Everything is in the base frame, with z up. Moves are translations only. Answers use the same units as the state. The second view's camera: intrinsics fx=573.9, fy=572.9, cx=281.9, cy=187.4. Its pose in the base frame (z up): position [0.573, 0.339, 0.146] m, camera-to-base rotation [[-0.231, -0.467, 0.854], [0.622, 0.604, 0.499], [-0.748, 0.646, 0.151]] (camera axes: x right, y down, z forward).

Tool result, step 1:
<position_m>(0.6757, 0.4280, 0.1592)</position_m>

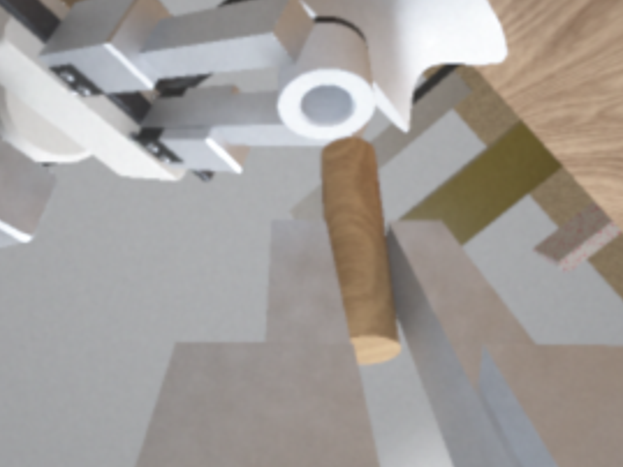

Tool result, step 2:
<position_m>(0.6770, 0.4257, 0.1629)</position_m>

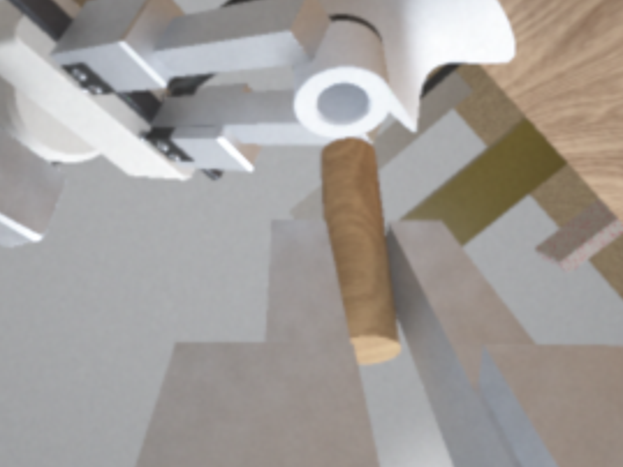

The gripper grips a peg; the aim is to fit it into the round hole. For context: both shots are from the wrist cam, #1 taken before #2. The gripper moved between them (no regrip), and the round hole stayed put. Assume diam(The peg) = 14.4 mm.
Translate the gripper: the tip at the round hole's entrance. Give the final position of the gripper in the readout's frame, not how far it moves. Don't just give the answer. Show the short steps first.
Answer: Now at (0.6770, 0.4257, 0.1629)
Move by (0.0197, -0.0019, -0.0079)
x: 0.6770 + 0.0197 = 0.6967
y: 0.4257 - 0.0019 = 0.4238
z: 0.1629 - 0.0079 = 0.1550
Answer: (0.6967, 0.4238, 0.1550)
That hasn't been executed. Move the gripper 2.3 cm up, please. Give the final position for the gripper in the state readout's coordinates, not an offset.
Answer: (0.6770, 0.4257, 0.1859)
